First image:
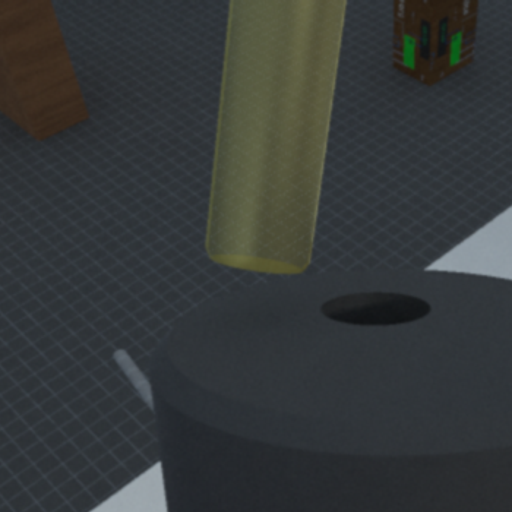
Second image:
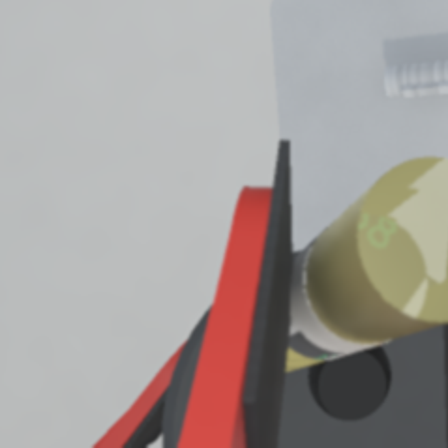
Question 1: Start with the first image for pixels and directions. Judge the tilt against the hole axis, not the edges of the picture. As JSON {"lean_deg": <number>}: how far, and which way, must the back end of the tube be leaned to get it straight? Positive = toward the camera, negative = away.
{"lean_deg": 6}

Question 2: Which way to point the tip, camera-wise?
Away from the camera.

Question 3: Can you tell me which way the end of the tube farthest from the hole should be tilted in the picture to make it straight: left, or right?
Left

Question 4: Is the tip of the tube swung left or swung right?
It's swung left.

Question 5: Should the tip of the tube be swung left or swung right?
It should be swung right.

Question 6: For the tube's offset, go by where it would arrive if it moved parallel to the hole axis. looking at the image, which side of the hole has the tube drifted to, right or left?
left

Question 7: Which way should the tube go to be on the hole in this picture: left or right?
right

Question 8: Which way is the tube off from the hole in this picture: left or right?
left

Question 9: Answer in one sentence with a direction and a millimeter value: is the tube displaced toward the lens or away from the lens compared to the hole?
It is displaced 2.0 mm toward the lens.
